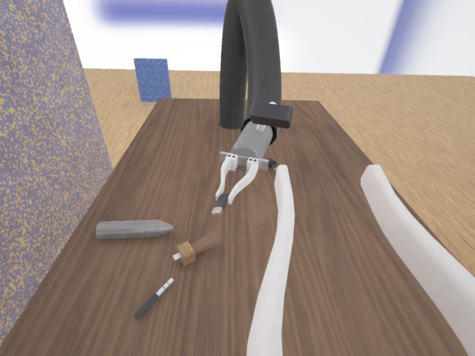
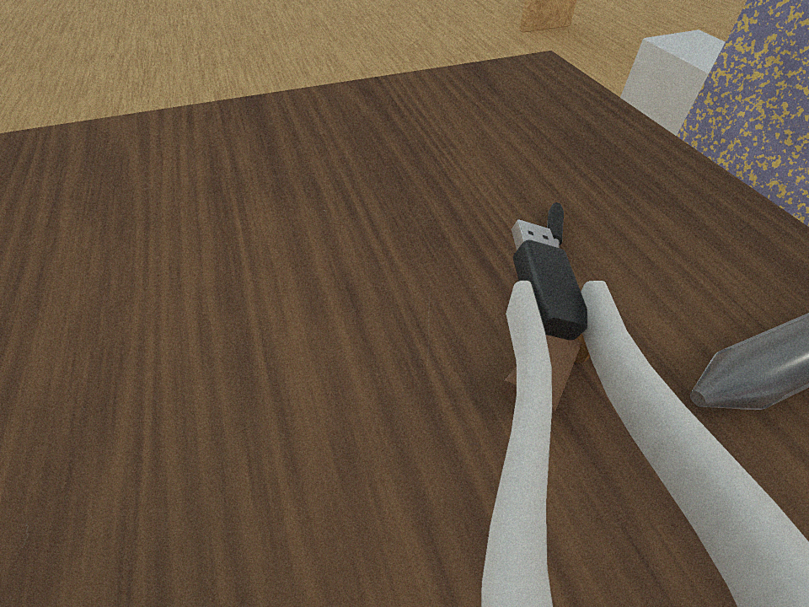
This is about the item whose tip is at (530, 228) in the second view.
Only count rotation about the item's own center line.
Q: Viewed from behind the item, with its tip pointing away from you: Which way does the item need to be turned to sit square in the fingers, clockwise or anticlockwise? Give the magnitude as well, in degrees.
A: 19° anticlockwise

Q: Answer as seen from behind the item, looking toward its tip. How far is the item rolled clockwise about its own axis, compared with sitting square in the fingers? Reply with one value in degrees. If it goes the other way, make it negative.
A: 19
